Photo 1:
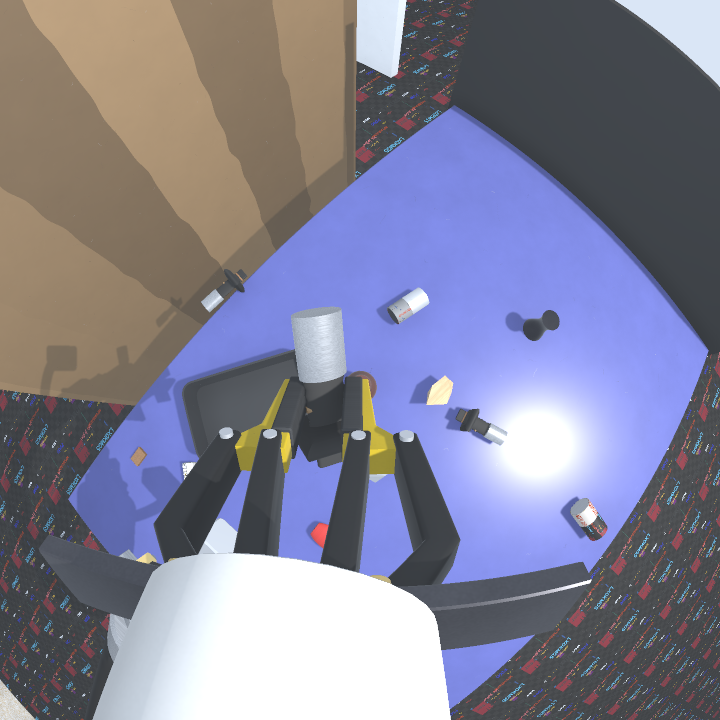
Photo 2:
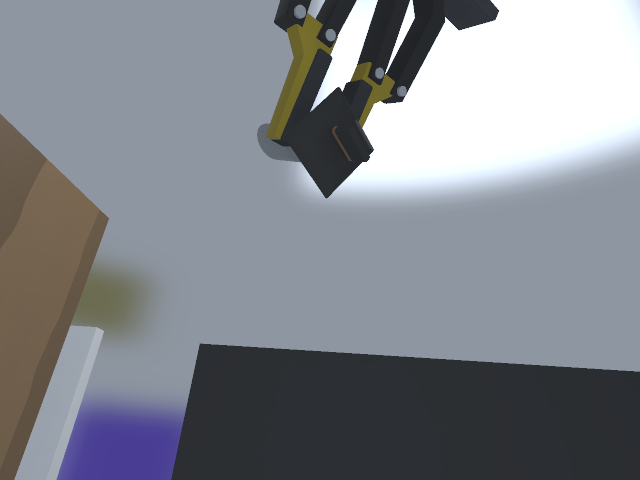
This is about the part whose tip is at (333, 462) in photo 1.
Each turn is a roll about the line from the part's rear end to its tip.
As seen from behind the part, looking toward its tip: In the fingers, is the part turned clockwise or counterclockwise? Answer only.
counterclockwise
